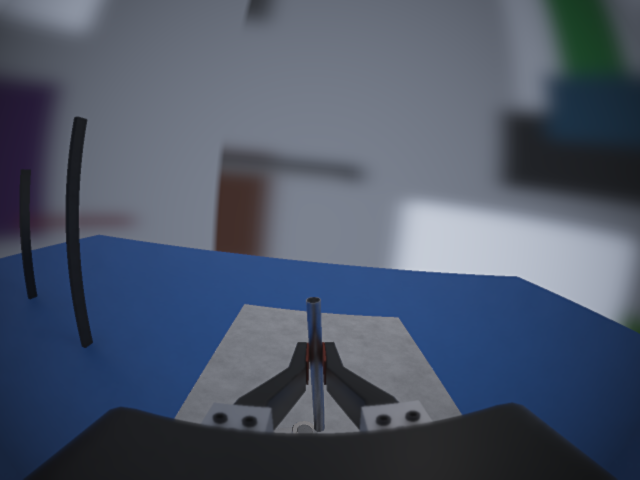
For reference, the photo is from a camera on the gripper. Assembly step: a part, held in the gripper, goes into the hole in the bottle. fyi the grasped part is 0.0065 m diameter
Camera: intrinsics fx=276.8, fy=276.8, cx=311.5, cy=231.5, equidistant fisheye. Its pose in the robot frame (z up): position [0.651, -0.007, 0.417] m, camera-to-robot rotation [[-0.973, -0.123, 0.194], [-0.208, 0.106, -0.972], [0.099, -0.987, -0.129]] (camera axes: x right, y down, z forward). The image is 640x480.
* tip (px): [319, 427]
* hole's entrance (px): [304, 430]
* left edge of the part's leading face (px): [314, 427]
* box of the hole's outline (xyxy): [297, 424, 312, 436]
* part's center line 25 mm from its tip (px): [318, 402]
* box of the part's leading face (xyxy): [314, 424, 324, 431]
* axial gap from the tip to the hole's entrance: 0.8 mm
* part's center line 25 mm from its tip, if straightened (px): [327, 404]
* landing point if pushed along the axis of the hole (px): [319, 428]

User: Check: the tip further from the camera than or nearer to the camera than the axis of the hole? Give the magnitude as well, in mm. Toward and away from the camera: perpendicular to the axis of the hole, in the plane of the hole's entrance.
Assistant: 4.5 mm further

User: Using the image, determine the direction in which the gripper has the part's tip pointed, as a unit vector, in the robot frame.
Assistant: [-0.12, -0.12, -0.99]

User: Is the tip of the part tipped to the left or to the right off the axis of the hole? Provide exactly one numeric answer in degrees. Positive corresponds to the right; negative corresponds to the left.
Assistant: 12

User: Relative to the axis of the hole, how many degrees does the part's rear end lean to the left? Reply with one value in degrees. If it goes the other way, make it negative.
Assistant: 12

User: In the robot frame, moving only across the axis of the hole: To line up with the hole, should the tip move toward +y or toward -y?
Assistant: +y

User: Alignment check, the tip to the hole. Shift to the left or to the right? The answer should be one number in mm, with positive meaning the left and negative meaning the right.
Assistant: 8.0

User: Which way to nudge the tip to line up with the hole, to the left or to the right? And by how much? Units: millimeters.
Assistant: 8.0 mm left

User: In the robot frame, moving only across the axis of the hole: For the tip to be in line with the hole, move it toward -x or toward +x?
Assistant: +x

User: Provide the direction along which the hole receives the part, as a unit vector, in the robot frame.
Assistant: [0.09, -0.13, -0.99]
